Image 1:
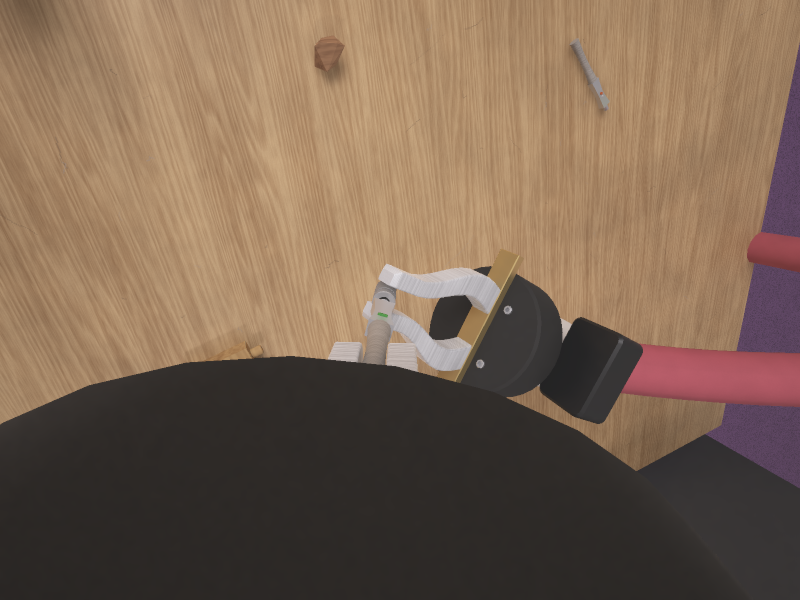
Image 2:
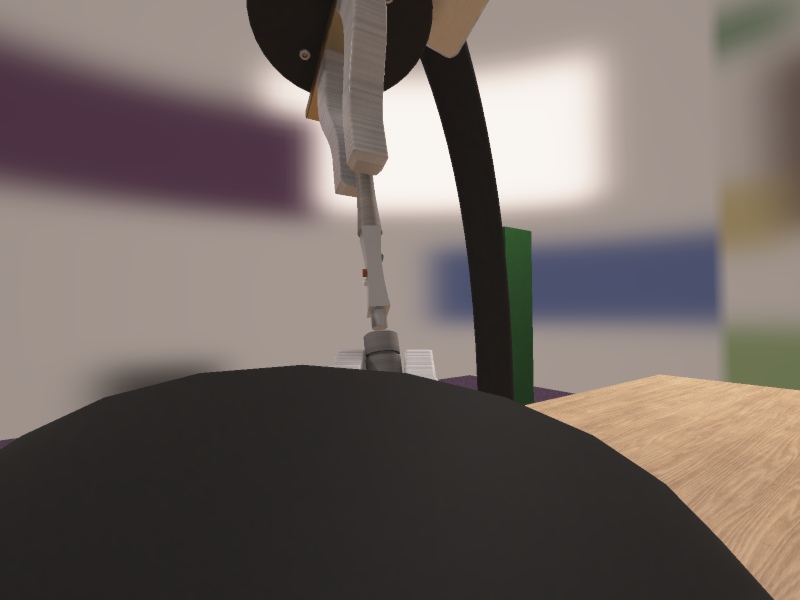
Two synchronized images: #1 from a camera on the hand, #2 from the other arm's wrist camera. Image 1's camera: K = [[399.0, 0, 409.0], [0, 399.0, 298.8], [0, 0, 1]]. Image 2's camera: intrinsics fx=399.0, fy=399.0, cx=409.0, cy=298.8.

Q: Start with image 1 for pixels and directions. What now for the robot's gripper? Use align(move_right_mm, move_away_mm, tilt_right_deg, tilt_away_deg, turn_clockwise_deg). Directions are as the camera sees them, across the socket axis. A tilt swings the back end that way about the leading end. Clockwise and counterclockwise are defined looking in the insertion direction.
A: align(0.0, 0.0, 0, 0, 0)
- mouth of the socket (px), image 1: (383, 302)
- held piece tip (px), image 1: (383, 304)
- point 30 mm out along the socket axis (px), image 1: (379, 326)
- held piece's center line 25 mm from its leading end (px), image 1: (380, 323)
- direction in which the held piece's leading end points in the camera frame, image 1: [-0.02, -0.27, 0.96]
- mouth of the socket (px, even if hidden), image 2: (380, 334)
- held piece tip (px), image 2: (379, 327)
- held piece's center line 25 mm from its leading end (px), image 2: (372, 253)
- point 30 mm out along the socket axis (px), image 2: (371, 245)
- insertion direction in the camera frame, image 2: [0.13, 0.91, -0.39]
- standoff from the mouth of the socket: 2.1 mm
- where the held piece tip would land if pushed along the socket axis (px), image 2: (380, 334)
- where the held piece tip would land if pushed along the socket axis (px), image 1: (383, 302)
